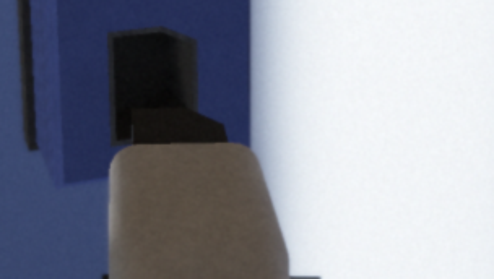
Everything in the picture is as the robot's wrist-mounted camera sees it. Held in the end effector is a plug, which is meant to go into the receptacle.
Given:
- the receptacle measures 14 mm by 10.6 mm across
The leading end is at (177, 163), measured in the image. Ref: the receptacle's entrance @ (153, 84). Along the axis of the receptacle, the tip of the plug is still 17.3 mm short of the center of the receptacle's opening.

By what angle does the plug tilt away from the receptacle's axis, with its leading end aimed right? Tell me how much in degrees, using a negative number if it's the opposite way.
+15

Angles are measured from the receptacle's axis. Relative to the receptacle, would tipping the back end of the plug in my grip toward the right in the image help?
Yes

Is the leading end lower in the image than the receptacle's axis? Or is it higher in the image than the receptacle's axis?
Lower

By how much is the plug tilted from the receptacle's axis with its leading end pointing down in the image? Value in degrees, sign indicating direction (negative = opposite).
-3

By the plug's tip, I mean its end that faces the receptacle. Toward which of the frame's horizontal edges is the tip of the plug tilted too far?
Toward the top edge
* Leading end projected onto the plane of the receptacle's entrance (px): (132, 101)
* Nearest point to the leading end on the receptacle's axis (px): (202, 143)
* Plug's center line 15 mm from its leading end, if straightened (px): (232, 238)
